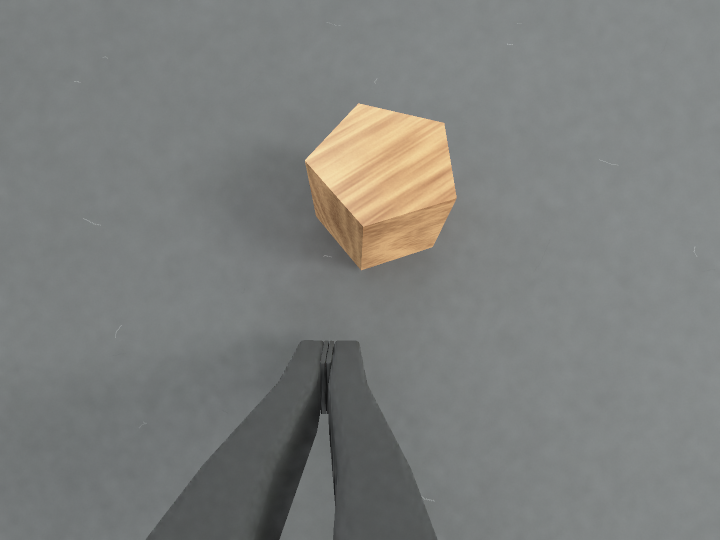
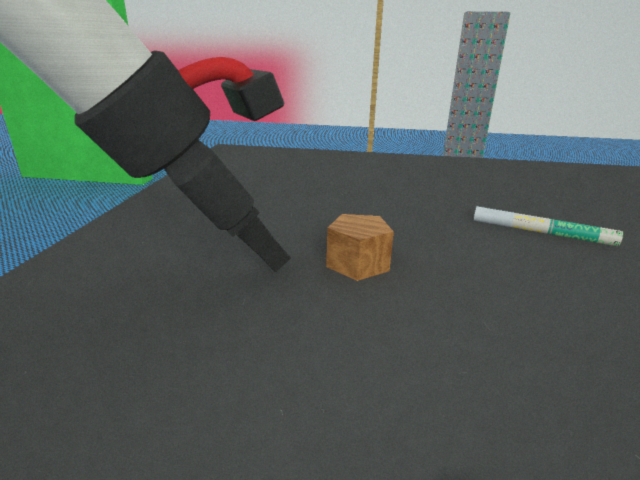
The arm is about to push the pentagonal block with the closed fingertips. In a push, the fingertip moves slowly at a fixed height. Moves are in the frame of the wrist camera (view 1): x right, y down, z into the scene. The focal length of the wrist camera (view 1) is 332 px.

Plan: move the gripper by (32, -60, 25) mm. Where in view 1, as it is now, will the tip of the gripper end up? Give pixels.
(407, 211)

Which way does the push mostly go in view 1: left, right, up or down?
up

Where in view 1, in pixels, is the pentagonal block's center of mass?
(381, 190)

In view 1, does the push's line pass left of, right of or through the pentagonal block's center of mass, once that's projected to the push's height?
Right of it

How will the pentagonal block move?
It slides, and turns counterclockwise by about 15° (seen from above).

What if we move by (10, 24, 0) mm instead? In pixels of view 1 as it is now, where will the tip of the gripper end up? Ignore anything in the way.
(356, 431)
